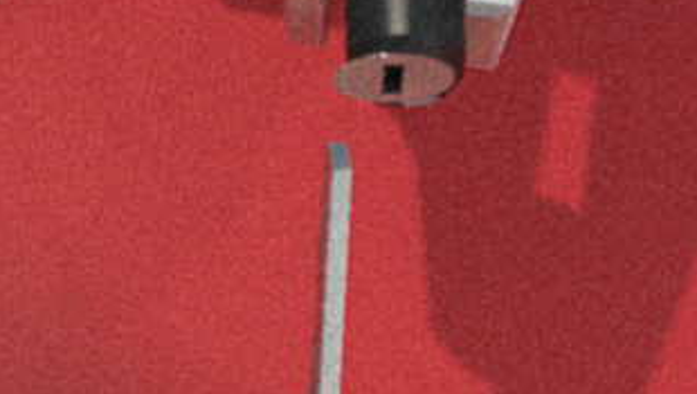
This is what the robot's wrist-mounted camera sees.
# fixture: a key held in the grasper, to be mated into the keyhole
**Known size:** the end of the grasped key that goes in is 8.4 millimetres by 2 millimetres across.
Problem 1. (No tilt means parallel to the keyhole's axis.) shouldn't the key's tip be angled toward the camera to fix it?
no

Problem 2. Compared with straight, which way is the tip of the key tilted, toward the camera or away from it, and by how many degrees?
Toward the camera, 19°

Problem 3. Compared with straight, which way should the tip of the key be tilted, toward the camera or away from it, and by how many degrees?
Away from the camera, 19°

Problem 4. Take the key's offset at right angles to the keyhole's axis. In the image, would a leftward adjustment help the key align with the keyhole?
No

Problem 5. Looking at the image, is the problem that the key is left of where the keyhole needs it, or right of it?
It's left of it.

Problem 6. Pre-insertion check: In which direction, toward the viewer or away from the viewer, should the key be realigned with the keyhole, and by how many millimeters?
Away from the viewer, 4.3 mm

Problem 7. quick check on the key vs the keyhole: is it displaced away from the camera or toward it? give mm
toward the camera, 4.3 mm

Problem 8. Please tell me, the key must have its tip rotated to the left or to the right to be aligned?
To the left.

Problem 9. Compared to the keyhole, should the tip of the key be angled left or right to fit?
Left.
